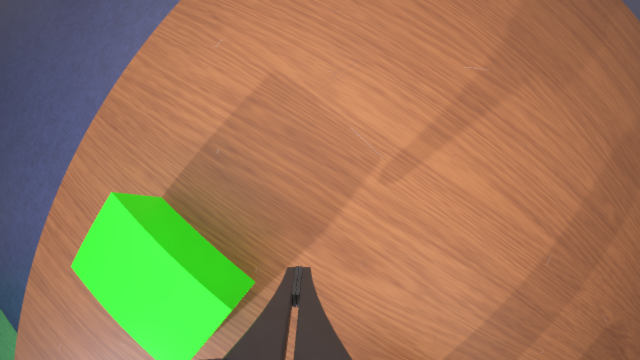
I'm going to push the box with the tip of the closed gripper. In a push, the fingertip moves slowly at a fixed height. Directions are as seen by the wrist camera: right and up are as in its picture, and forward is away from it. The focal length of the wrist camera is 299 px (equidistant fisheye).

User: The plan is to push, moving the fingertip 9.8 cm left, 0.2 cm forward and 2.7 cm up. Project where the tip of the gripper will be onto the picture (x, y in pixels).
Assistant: (142, 218)

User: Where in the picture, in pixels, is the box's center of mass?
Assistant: (163, 277)

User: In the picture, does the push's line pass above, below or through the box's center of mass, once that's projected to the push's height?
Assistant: Above it

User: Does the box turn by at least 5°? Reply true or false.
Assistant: true
